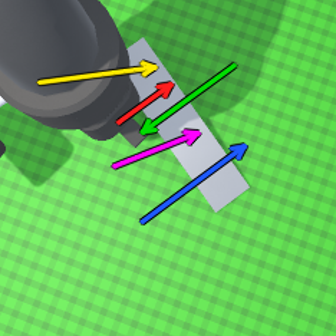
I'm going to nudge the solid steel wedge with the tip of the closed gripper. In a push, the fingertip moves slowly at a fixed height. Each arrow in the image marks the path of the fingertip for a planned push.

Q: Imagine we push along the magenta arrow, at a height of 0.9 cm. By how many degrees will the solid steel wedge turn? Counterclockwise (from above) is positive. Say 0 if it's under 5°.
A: 30
